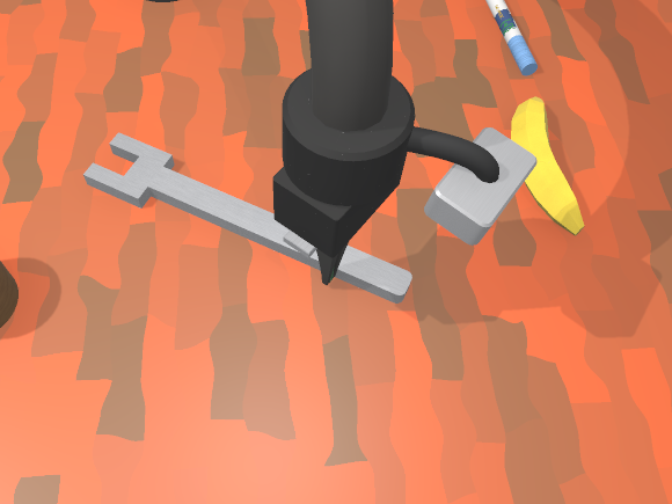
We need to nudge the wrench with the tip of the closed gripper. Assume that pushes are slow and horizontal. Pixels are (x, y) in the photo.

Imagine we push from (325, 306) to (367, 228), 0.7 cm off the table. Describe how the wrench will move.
It slides, and turns counterclockwise by about 20° (seen from above).

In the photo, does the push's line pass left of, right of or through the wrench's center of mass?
Right of it

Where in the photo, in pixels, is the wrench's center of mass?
(233, 214)

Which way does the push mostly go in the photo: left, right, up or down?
up
